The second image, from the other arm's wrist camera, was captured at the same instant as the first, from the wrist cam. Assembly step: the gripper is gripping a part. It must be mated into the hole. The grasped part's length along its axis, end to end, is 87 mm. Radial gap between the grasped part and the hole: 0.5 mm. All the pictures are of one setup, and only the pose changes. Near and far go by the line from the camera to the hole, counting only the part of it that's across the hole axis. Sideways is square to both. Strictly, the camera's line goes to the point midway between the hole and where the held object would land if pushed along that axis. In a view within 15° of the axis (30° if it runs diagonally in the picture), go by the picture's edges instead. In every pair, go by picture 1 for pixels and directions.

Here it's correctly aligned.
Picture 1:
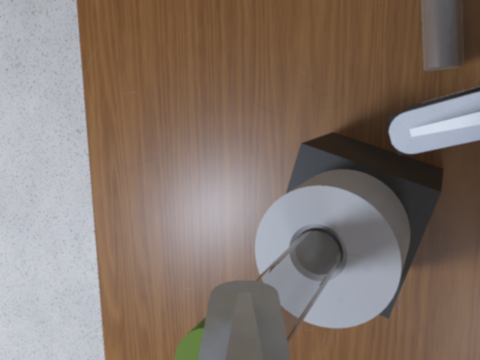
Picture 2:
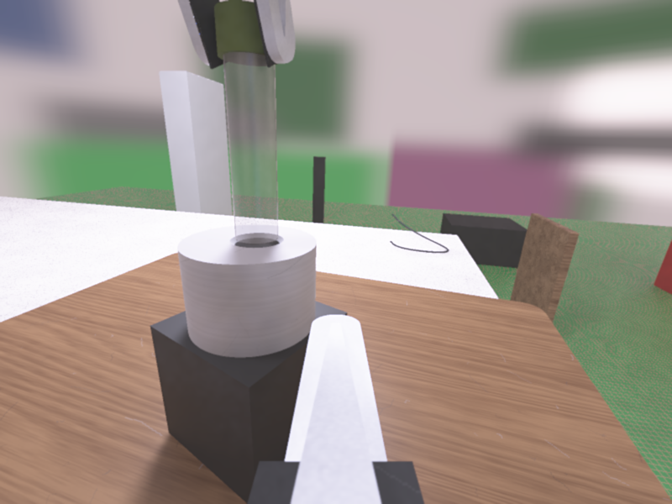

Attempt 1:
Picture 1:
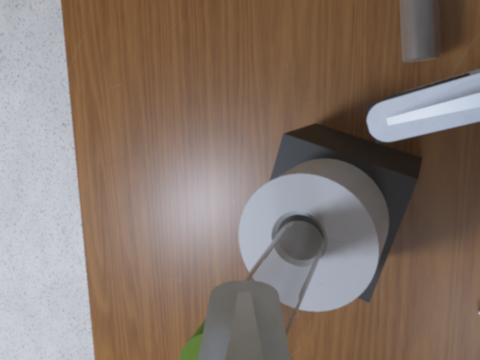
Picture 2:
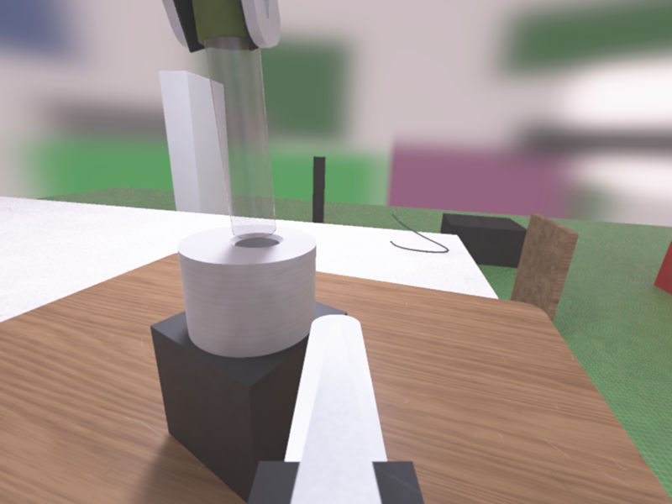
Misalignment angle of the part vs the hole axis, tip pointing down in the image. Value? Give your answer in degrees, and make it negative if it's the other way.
-2
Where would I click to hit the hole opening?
[298, 239]

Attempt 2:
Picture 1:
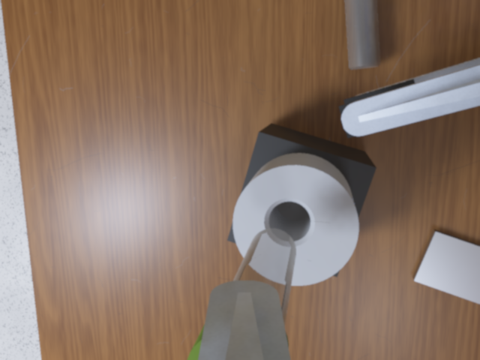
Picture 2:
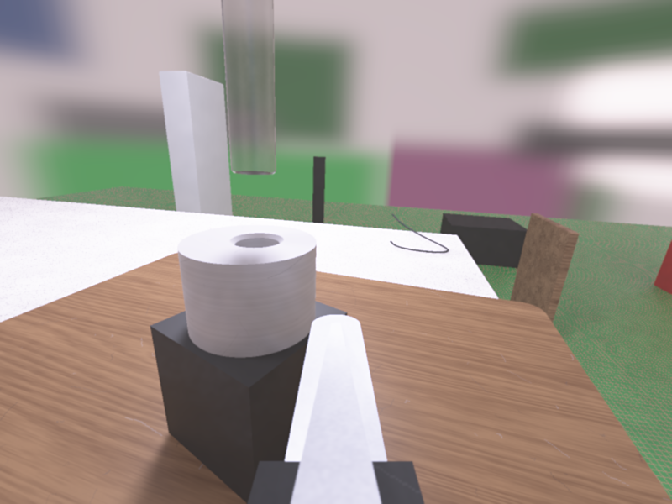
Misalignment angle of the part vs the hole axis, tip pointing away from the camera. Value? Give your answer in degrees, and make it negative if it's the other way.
0
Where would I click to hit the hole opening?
[289, 222]

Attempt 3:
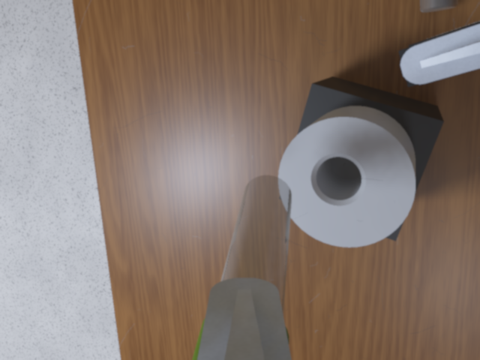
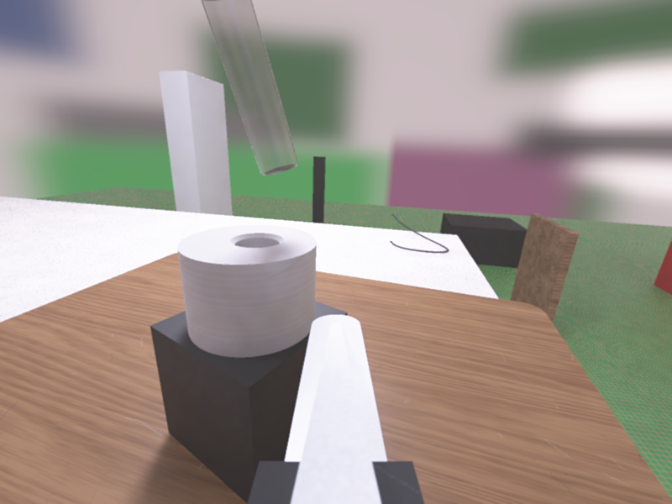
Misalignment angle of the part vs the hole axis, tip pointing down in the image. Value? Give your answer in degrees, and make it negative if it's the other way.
-12
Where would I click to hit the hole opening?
[337, 179]

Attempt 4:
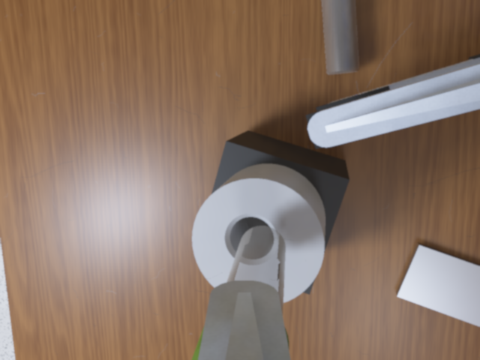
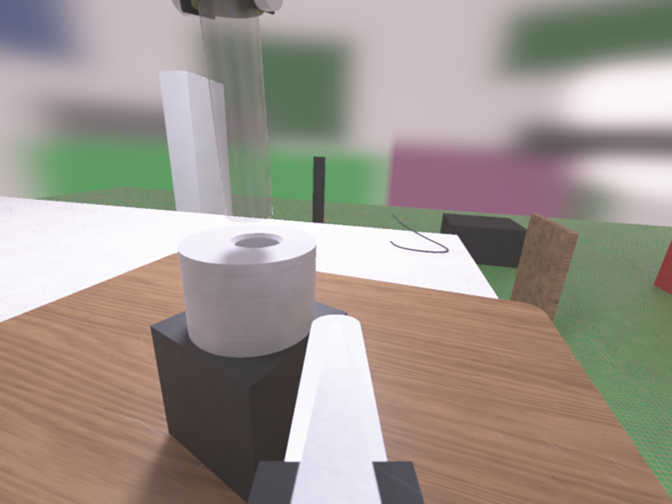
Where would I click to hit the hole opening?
[251, 239]

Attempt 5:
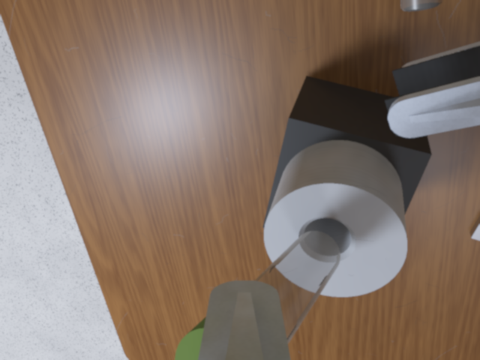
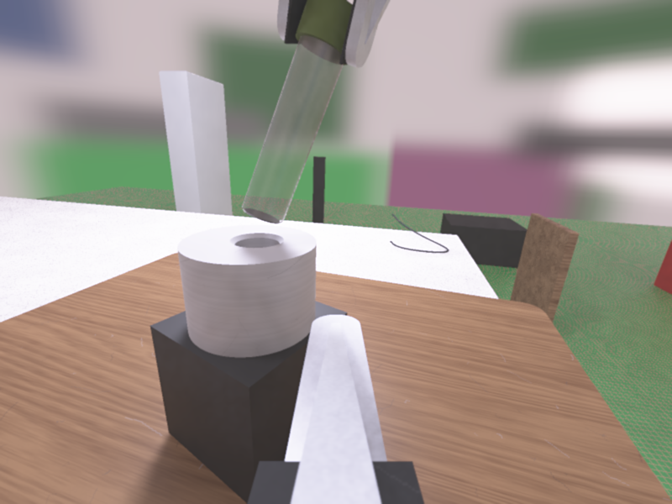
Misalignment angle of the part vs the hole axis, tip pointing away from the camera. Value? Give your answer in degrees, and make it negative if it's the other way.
18
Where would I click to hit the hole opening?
[326, 240]
